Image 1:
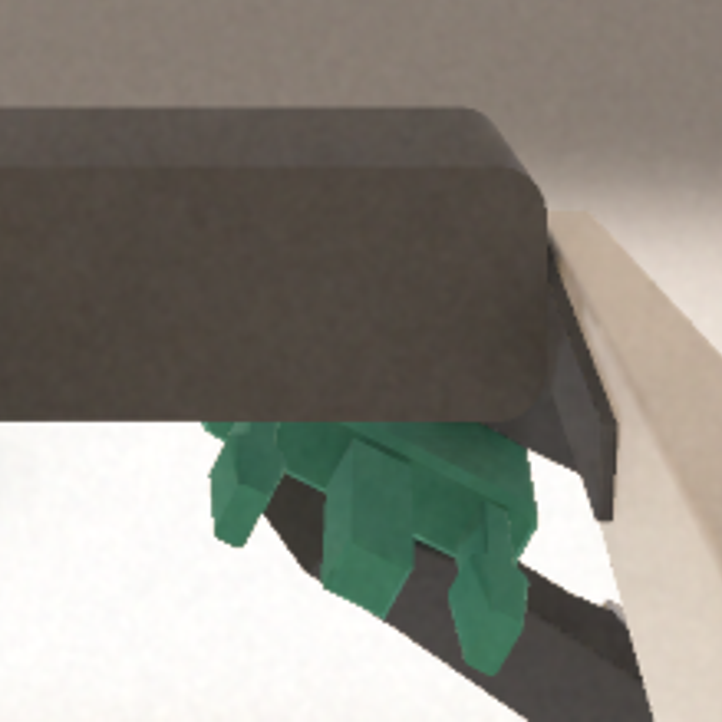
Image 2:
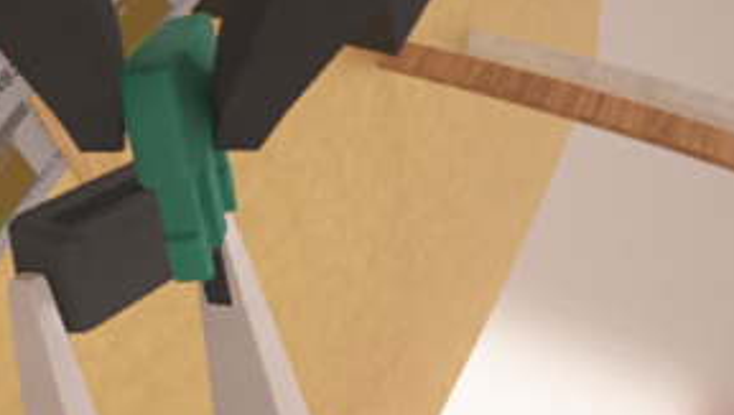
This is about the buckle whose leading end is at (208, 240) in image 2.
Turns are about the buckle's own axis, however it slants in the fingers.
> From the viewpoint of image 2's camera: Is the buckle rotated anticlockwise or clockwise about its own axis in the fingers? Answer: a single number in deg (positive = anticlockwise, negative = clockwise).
-13
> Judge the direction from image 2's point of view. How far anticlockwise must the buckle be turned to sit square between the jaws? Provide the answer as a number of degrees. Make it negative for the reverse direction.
13
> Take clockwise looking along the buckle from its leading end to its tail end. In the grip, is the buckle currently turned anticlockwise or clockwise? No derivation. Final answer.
anticlockwise
